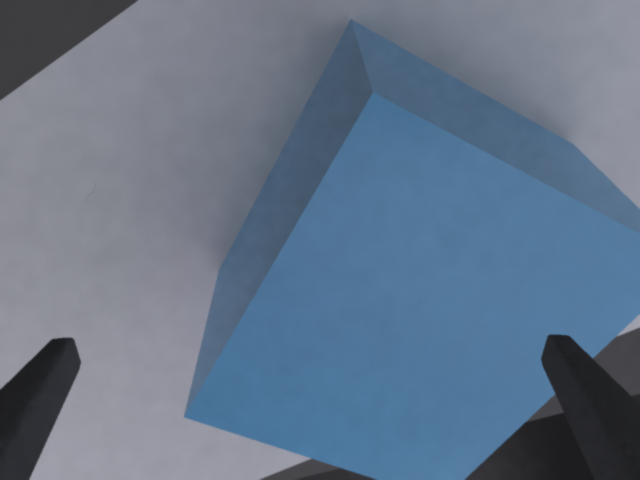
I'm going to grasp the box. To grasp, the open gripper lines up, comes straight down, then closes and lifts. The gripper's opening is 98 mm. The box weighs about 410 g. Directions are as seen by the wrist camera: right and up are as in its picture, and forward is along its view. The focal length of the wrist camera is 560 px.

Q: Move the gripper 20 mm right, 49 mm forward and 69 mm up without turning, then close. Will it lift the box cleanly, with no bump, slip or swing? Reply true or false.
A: false

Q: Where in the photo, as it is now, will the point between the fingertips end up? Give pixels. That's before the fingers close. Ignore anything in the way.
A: (380, 86)
